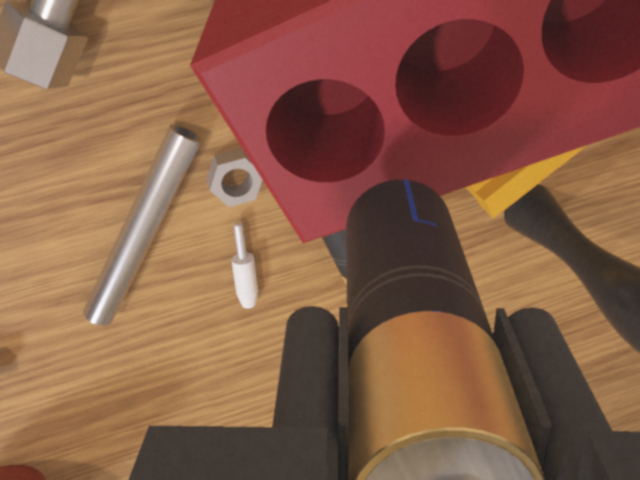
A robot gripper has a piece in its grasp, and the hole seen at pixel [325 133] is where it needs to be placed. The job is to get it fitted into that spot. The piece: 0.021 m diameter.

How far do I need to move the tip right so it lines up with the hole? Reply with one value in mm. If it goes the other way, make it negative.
-13.7
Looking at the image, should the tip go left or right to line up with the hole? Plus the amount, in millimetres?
13.7 mm left
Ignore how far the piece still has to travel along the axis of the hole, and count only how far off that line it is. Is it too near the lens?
No
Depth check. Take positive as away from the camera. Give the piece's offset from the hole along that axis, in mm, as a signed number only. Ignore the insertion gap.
+15.8
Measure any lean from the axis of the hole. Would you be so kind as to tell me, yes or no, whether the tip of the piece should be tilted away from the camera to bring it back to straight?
No
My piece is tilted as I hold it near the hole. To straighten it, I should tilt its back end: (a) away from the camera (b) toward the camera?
a
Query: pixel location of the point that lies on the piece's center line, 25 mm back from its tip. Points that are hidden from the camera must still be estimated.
(409, 291)
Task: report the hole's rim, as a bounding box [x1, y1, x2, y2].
[265, 79, 384, 182]
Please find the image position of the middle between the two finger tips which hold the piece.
(418, 345)
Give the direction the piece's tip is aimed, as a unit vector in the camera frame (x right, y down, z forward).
[0.03, -0.44, 0.90]
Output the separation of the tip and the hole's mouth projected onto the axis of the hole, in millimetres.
11.2
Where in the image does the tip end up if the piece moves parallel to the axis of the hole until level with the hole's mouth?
(394, 194)
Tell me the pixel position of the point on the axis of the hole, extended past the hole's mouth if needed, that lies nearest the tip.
(324, 165)
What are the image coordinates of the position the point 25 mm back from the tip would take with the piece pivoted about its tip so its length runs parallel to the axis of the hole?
(408, 319)
